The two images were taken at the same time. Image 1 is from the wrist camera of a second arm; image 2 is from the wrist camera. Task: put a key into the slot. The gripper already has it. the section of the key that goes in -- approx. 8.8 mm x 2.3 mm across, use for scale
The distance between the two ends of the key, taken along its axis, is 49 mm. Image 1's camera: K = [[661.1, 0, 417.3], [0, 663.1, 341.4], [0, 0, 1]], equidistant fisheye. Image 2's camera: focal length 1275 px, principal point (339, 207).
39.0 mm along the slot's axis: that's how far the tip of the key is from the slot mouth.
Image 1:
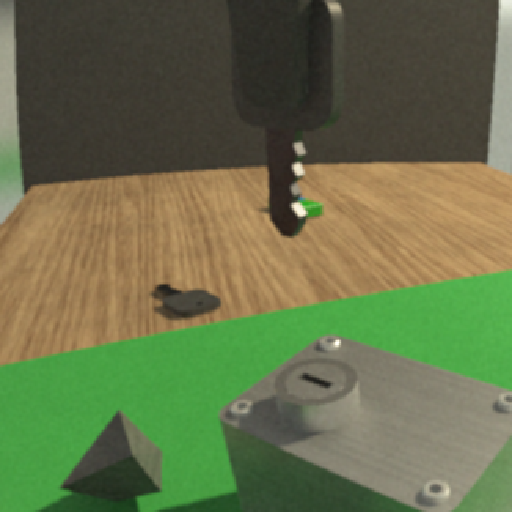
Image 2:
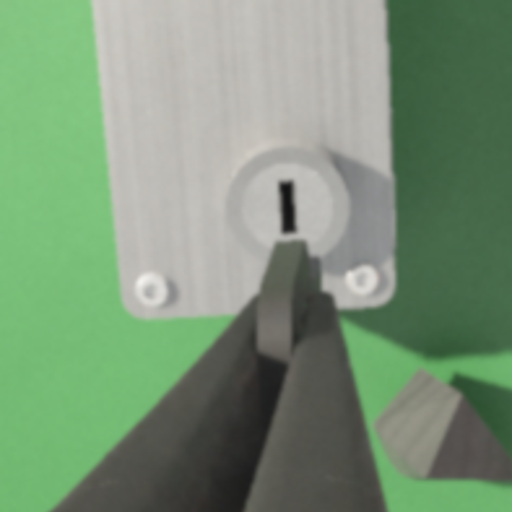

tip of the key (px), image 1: (289, 235)
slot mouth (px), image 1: (315, 380)
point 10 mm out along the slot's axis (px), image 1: (311, 345)
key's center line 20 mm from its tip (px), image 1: (286, 140)
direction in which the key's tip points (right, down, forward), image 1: [-0.03, 0.88, 0.47]
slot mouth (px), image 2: (287, 207)
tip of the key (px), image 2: (313, 275)
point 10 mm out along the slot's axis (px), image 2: (286, 224)
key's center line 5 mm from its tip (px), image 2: (310, 287)
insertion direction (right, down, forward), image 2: [-0.02, -0.26, 0.97]
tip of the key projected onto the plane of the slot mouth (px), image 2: (312, 200)
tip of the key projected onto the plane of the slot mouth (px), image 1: (307, 390)
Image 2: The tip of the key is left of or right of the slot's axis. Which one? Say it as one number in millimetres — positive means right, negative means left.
4.0
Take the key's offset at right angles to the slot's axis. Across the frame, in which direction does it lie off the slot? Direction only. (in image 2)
right
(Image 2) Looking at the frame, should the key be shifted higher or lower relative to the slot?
Lower
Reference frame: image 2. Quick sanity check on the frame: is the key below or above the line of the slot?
Above
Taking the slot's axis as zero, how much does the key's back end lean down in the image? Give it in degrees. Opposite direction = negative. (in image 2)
0
